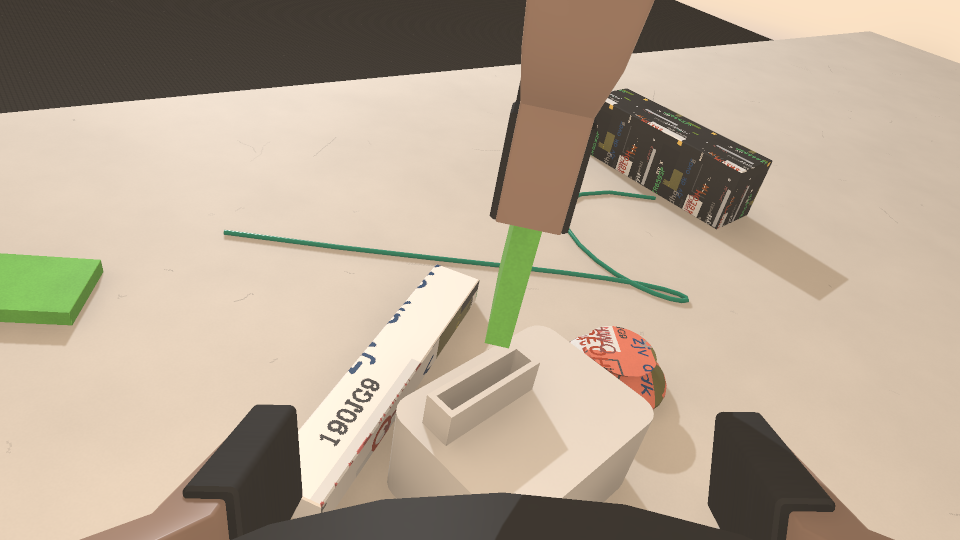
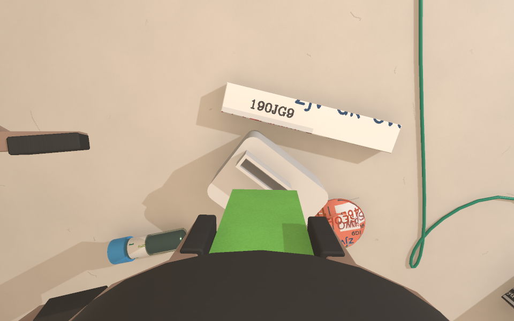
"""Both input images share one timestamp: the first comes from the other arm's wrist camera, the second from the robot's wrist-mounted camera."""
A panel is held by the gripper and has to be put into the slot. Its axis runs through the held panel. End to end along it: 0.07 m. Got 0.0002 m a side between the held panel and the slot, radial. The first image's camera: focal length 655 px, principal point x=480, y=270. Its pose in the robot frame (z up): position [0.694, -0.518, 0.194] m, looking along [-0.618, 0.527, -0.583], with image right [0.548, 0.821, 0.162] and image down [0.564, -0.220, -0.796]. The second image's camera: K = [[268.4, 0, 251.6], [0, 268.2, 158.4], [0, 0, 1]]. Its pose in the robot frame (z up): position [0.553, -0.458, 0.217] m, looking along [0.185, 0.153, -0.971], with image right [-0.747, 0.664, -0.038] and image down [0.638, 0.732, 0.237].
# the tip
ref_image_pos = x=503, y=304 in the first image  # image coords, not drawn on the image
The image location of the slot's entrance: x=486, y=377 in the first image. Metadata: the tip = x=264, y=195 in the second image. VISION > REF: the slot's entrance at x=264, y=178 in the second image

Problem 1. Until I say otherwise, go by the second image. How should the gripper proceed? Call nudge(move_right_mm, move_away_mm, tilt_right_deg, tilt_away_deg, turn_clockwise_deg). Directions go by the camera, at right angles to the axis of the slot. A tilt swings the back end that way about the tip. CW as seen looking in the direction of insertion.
nudge(0.0, 0.0, 1, -1, 38)
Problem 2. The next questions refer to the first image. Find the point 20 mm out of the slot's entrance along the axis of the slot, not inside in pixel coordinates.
x=497, y=329
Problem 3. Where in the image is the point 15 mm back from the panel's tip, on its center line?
x=514, y=263
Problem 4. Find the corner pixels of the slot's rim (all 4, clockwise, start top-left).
x=436, y=395, x=516, y=348, x=531, y=361, x=452, y=410
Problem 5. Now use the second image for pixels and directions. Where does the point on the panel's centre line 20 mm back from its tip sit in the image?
x=263, y=211
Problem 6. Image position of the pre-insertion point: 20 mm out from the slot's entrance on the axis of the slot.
x=264, y=189
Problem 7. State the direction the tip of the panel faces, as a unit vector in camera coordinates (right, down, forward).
[0.06, -0.25, 0.97]
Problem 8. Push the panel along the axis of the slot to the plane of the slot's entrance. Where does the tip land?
x=264, y=178
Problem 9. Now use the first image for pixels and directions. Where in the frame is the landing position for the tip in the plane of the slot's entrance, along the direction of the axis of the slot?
x=486, y=377
